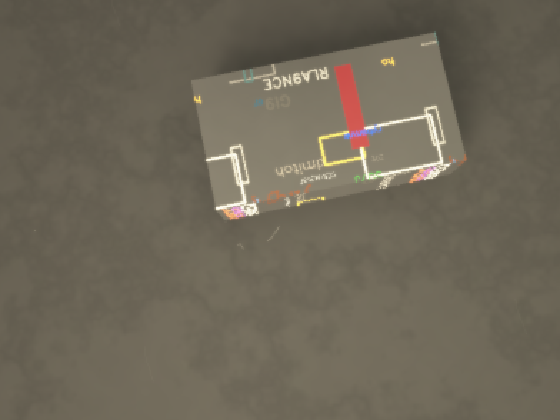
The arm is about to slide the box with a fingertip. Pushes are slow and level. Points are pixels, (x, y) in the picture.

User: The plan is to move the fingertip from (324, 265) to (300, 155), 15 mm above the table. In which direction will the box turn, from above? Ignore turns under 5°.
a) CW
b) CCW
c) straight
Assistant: a
